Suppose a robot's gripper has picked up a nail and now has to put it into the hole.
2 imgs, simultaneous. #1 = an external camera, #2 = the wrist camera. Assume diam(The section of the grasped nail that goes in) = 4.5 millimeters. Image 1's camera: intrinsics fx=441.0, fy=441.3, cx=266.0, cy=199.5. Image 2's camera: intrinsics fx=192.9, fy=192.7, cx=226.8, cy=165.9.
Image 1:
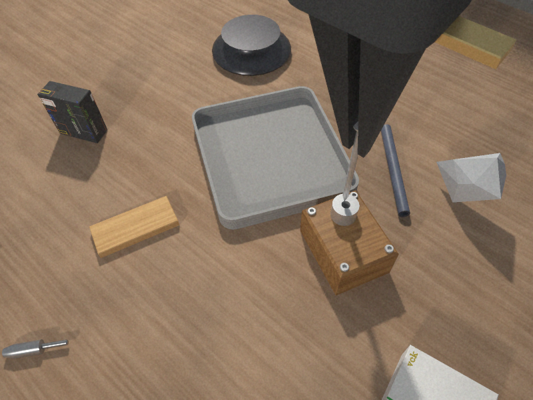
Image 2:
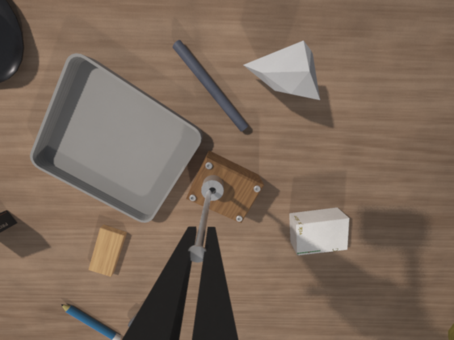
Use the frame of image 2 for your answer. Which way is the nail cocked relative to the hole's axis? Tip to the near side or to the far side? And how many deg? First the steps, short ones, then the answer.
If it were straight, the nail would be seen about 24° from end-on
It's seen about 24° from end-on
Its tail end leans 24 - 24 = 0°
=> 0 deg
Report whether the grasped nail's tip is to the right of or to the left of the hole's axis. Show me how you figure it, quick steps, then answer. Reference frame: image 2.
Tip at (209, 190), hole at (212, 190)
Gap along the axis ≈ 1.5 mm
Pushed straight in, it lands at (209, 189)
Its miss has a component of 2.8 px left
Scale that way ≈ 1.12 px/mm
Offset = 2.8 / 1.12 = 2.5 mm
=> Left
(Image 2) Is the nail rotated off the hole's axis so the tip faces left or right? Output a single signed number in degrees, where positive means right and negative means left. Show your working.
Tip at (209, 190)
50 mm back along its center line: (203, 221)
If it were straight, that would be at (203, 222)
The difference has a component of 0.3 px left
At about 1.57 px/mm, that's 0.3 / 1.57 = 0.2 mm
Its tail end leans asin(0.2 / 50) = 0° that way
=> 0
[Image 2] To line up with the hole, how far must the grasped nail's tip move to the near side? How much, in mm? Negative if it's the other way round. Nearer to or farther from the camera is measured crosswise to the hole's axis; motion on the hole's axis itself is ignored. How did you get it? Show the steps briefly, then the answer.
Image 2: tip at (209, 190), hole at (212, 190)
Image 1: tip at (344, 200), hole at (345, 204)
Let g be the gap along the axis, d the offset away from image 2's camera, and s the offset to the right in image 2
s ≈ -2.5 mm
In image 2 it looks -0.1 mm out along the axis: 0.41 g + 0.91 d + 0.02 s = -0.1
In image 1 it looks 2.5 mm out along the axis: 0.58 g - 0.68 d - 0.45 s = 2.5
Solving: g = 1.5 mm, d = -0.7 mm
=> -0.7
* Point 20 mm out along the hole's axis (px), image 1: (349, 188)
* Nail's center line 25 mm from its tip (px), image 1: (349, 180)
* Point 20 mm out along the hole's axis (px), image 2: (210, 200)
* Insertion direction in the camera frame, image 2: [-0.01, -0.29, 0.96]
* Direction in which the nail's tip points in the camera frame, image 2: [-0.01, -0.29, 0.96]
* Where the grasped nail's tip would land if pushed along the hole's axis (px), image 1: (344, 201)
